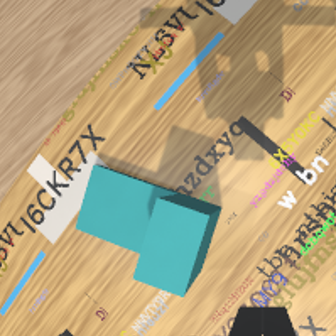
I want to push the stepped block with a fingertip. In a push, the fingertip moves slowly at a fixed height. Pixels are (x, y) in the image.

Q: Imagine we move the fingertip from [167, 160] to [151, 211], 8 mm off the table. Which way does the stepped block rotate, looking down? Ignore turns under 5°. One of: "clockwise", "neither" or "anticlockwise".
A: anticlockwise
